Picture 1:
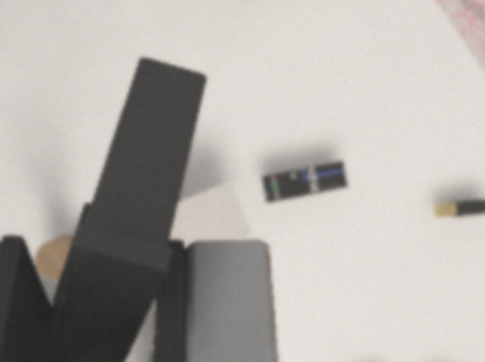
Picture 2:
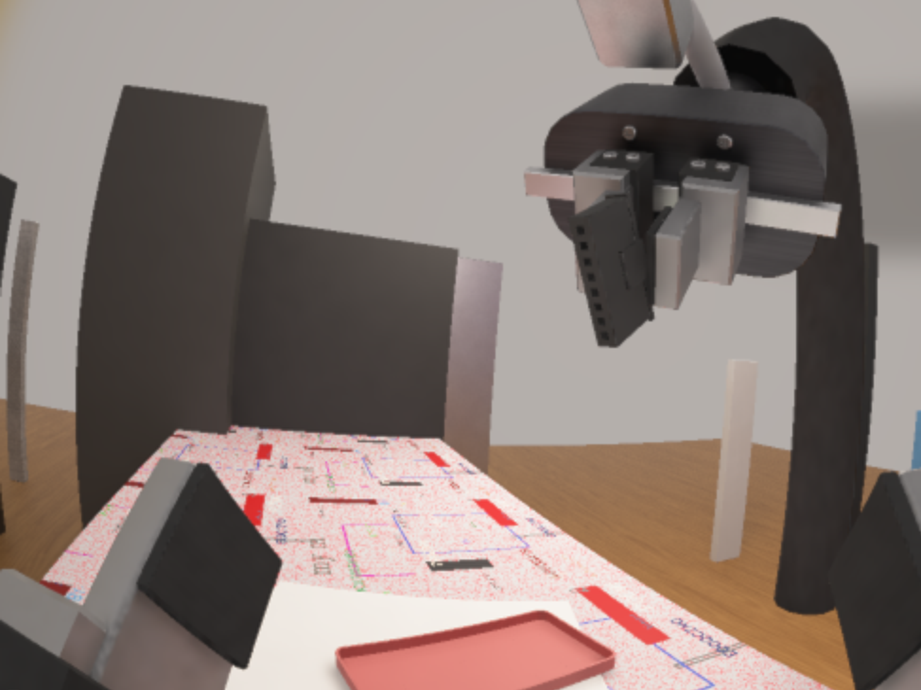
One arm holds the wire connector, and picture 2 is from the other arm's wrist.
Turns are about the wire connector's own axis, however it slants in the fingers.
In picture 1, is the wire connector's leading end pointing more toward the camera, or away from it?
away
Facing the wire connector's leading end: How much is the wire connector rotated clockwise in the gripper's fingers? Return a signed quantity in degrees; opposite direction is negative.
-14
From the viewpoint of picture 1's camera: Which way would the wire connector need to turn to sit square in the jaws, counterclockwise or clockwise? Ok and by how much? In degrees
counterclockwise, 14°
